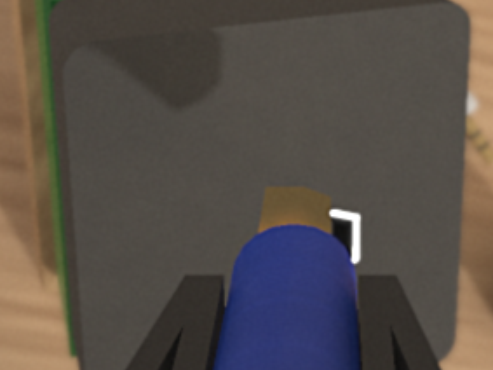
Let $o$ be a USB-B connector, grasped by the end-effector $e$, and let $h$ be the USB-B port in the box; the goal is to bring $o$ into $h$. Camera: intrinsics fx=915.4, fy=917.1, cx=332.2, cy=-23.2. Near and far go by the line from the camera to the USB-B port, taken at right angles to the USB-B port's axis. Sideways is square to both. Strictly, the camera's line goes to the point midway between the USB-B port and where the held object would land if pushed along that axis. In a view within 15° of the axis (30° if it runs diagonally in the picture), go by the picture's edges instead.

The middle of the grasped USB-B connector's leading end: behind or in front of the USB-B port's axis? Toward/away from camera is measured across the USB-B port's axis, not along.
in front
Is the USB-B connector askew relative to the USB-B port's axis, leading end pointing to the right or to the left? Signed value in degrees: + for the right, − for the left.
17
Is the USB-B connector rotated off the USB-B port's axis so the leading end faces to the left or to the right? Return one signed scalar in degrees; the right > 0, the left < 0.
17
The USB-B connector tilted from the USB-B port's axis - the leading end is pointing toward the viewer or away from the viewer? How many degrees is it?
13° away
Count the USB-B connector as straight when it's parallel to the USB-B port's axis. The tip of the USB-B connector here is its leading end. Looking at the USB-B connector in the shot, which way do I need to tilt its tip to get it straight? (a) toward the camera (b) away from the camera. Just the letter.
a
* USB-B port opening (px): [327, 244]
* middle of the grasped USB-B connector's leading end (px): [298, 218]
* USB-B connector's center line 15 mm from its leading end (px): [293, 293]
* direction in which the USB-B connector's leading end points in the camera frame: [0.00, -0.22, 0.97]
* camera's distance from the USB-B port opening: 12.9 cm
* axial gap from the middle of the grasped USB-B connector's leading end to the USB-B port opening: 1.54 cm
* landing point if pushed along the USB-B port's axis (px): [259, 160]
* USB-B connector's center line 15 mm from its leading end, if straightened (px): [348, 292]
